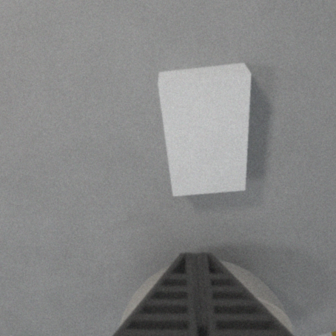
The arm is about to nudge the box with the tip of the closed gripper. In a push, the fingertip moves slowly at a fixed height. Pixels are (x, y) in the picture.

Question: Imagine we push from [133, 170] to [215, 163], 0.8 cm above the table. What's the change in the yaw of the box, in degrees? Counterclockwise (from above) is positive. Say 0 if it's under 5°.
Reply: 43
